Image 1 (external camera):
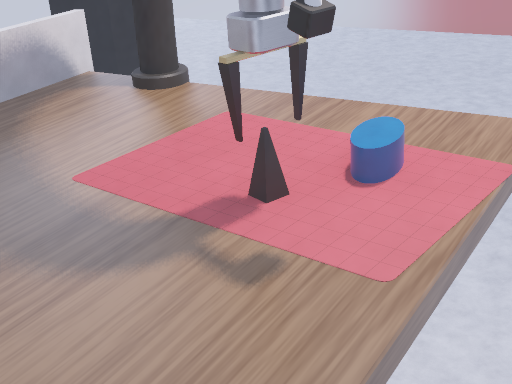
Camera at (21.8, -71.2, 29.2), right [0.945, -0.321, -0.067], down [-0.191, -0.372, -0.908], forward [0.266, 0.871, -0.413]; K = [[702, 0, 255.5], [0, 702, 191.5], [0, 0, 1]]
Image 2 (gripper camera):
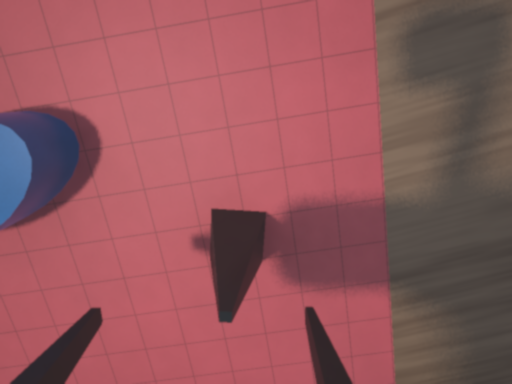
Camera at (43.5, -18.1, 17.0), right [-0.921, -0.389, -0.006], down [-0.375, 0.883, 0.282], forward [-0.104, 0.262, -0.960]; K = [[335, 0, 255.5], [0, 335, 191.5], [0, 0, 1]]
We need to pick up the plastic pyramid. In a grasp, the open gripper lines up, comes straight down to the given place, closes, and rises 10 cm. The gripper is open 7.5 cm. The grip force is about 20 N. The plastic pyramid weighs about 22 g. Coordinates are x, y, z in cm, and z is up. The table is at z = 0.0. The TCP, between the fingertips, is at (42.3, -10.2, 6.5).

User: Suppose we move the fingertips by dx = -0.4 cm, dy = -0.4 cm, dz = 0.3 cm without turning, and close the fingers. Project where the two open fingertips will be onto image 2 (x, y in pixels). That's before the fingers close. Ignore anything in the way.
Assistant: (112, 314) and (321, 314)

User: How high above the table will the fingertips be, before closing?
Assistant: 6.8 cm

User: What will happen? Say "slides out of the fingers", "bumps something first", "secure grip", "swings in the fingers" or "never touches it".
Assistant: secure grip
